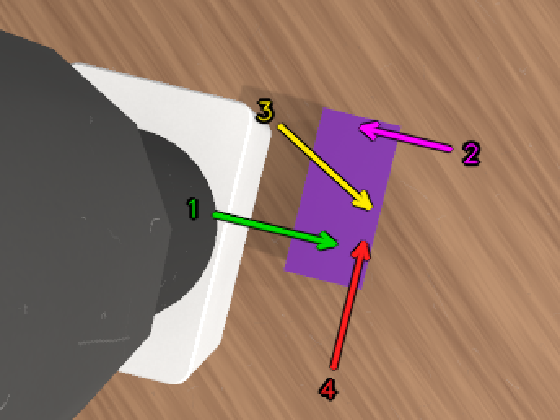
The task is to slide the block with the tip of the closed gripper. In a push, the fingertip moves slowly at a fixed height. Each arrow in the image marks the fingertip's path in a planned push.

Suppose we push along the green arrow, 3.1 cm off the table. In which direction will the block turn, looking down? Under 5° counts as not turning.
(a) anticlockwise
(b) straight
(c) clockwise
a

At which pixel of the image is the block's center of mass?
(343, 198)

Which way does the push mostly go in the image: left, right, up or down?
right

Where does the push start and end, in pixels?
From (215, 214) to (333, 243)
